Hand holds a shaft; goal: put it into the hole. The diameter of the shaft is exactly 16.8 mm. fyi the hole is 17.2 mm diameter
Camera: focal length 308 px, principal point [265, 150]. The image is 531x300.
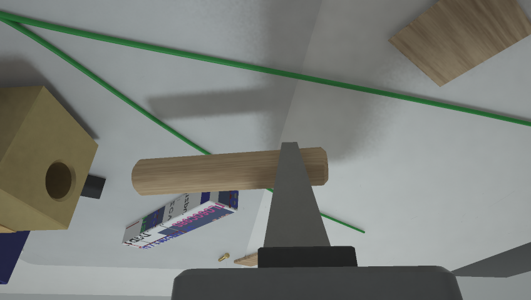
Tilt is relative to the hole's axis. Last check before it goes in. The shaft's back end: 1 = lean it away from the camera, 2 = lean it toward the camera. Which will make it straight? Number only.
1

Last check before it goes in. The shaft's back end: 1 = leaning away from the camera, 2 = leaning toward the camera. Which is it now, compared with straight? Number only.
2

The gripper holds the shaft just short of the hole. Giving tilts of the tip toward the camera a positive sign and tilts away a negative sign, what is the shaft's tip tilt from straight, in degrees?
-2°
